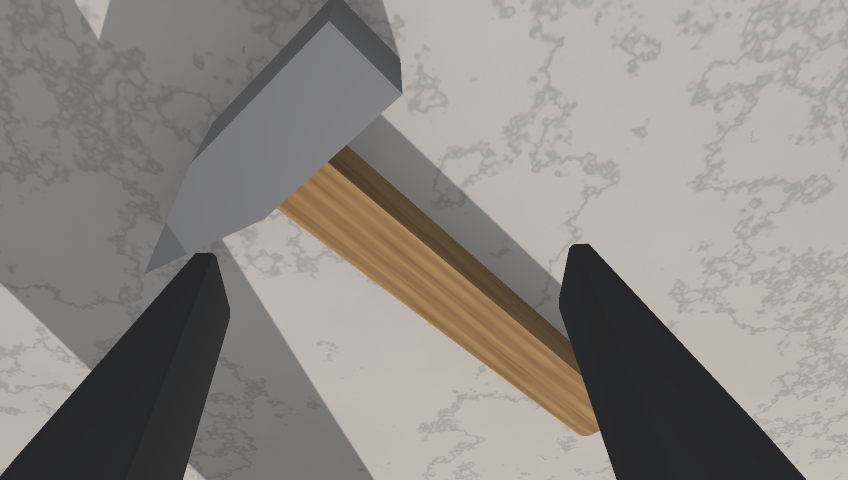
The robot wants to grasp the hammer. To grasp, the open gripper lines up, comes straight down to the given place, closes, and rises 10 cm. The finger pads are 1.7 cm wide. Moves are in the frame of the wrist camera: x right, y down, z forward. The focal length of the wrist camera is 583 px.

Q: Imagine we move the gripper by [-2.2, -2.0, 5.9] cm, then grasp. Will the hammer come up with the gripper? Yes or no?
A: No

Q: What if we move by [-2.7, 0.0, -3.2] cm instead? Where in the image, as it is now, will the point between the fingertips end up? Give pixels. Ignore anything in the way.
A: [196, 293]

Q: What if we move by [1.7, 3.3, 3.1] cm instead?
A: [469, 401]

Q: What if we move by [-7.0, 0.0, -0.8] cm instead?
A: [18, 281]

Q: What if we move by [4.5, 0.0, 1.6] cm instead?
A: [597, 273]
